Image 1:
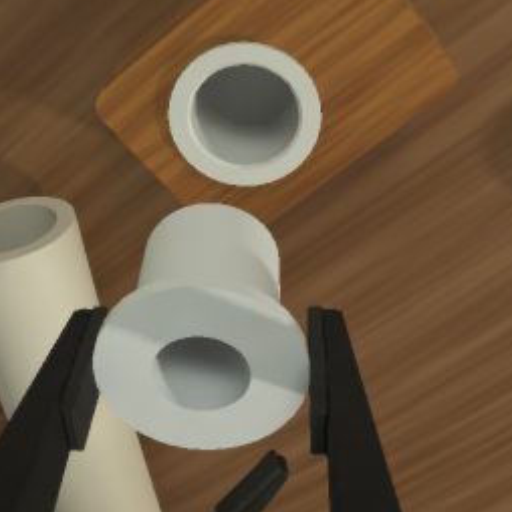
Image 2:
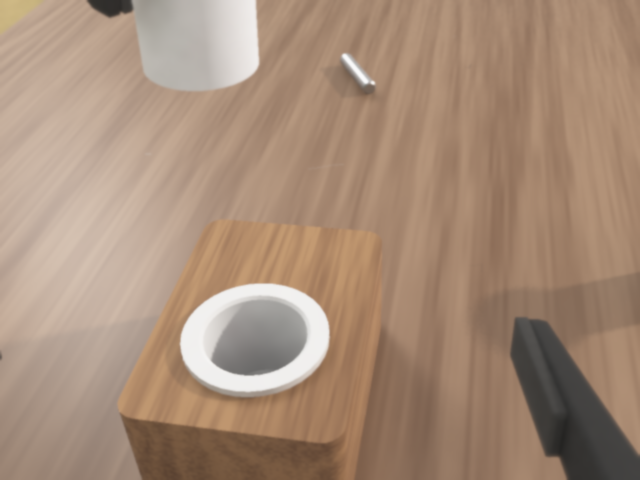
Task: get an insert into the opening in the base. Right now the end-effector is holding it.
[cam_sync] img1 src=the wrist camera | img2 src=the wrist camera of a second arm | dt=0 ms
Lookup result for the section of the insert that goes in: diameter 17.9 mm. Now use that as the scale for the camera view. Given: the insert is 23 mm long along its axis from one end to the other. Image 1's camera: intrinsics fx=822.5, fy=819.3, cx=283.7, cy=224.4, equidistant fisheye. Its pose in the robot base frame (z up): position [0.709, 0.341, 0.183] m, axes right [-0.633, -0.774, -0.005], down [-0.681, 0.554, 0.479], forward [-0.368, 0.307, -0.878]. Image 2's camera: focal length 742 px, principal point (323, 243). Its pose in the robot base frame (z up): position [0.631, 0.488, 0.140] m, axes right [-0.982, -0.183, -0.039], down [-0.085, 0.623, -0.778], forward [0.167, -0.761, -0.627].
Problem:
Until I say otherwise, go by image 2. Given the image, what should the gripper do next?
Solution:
Tilt the insert's tail end 2 degrees left, pivoting on its leading end. Move the insert 2.5 mm right and 1.4 mm closer to the camera. Then guide it straight in.
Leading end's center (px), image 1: (211, 261)
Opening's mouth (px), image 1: (244, 117)
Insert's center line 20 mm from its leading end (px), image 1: (202, 359)
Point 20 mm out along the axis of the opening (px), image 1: (239, 157)
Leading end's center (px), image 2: (201, 63)
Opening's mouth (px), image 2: (255, 333)
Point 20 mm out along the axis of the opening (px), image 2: (244, 259)
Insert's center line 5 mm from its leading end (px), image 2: (198, 33)
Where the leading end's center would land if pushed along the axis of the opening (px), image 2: (242, 330)
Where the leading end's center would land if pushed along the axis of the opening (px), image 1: (236, 105)
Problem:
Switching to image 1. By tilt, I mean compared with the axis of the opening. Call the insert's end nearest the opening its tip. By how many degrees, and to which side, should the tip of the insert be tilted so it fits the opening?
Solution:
2° to the right
